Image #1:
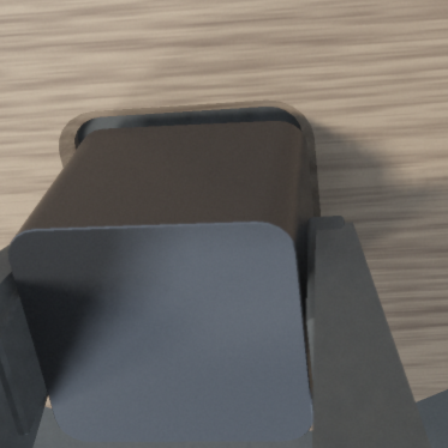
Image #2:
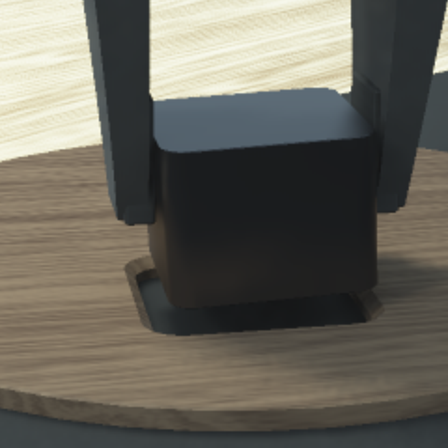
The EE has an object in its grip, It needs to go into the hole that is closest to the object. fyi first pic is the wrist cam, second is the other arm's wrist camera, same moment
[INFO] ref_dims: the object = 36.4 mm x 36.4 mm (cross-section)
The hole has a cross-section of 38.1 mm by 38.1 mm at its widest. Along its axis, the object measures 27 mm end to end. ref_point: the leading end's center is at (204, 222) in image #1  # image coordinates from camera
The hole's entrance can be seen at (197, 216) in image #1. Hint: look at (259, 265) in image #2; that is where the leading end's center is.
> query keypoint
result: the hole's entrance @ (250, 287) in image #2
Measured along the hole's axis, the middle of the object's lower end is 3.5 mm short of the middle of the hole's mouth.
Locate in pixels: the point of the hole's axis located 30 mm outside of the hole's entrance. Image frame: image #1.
(162, 346)

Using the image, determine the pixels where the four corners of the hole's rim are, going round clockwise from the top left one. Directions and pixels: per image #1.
(64, 124), (299, 109), (316, 299), (108, 310)

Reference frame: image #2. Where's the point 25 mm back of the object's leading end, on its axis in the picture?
(253, 129)

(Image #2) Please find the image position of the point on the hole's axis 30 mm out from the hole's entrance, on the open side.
(249, 123)

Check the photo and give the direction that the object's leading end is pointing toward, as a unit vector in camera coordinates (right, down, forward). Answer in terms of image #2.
[0.04, 0.92, 0.39]

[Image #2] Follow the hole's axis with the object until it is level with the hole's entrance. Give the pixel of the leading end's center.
(259, 284)

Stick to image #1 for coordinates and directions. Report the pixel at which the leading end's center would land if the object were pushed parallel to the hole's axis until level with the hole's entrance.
(207, 210)

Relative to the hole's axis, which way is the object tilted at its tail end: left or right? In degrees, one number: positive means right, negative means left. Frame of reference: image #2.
-2

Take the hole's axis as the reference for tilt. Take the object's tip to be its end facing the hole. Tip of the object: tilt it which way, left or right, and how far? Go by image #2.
2° to the left

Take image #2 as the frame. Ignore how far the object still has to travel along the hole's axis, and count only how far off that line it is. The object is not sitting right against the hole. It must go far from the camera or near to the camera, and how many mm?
Near to the camera, by 1.5 mm.

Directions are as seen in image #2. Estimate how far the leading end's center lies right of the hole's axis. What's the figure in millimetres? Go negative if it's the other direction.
+1.7

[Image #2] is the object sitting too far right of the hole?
yes
